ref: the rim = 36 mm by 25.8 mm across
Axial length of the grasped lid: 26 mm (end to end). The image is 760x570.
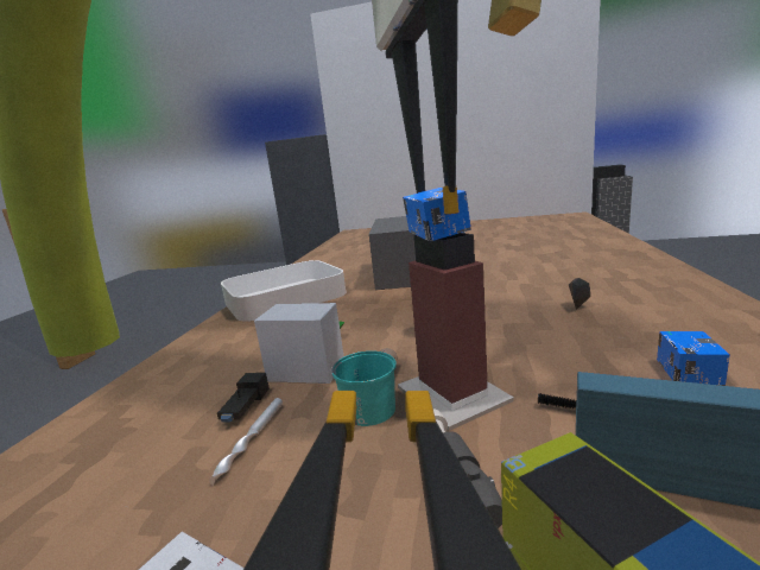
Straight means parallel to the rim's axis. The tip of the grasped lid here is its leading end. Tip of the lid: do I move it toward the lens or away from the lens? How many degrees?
Toward the lens, 4°
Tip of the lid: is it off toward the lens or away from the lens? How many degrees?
Away from the lens, 4°
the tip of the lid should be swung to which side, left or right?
left
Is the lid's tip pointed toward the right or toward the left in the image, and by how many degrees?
Toward the right, 5°
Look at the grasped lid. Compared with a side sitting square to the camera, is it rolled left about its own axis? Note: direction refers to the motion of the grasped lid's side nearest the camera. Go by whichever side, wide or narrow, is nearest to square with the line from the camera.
no
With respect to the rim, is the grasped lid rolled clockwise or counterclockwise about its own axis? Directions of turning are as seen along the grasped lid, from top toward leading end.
clockwise
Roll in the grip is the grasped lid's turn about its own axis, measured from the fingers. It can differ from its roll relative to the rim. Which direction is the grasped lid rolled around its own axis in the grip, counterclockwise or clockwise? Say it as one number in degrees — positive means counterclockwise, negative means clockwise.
-1
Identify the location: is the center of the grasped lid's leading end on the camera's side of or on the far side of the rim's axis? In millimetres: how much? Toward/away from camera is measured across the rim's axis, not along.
Can't tell exactly from this view: somewhere between 1.0 mm to the far side and 20.0 mm to the far side. I'd look again from closer, or from another side.
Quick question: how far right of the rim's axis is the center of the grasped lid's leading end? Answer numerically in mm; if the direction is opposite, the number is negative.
-2.8
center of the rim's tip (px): [442, 234]
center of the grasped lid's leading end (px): [438, 231]
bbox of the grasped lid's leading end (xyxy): [409, 221, 471, 241]
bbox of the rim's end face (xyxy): [413, 229, 473, 241]
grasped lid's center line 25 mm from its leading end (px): [432, 196]
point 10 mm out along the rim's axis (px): [441, 220]
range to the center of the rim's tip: 29.8 cm
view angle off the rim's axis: 79°
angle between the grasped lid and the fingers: 13°
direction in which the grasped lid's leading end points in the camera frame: [0.21, 0.92, 0.34]
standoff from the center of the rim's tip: 2.4 mm
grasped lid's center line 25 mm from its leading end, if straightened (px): [436, 195]
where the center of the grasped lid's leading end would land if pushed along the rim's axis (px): [438, 234]
